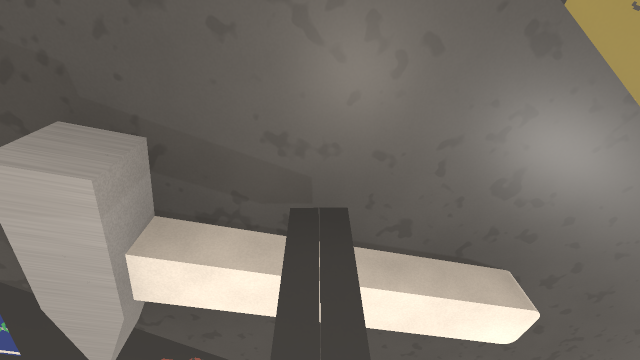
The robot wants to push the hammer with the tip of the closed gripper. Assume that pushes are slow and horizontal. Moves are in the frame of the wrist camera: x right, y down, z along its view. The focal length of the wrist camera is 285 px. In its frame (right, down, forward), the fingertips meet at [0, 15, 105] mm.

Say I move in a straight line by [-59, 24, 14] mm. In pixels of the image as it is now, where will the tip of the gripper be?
[176, 272]

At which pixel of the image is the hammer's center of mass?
[124, 254]

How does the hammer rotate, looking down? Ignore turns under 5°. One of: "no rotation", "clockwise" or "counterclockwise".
clockwise
